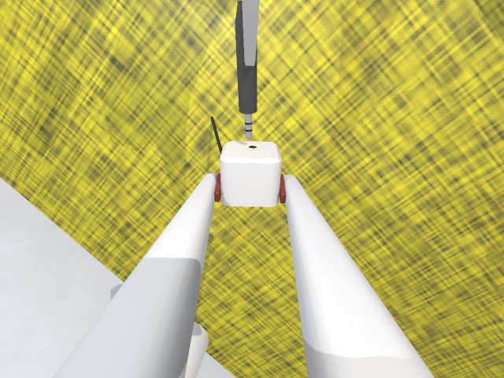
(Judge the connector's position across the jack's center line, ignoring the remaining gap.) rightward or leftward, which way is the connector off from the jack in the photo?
leftward
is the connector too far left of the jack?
yes
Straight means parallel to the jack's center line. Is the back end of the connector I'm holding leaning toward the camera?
Yes.
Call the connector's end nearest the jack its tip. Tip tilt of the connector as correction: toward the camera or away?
As correction, the tip should be tilted 11° toward the camera.
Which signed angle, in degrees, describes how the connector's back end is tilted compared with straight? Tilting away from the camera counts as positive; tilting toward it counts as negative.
-11°
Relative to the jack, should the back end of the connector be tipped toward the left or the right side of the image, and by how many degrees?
Toward the right side, 2 degrees
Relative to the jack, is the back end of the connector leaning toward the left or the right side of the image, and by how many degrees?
Toward the left side, 2 degrees
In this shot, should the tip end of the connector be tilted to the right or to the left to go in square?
It should be tilted to the left.
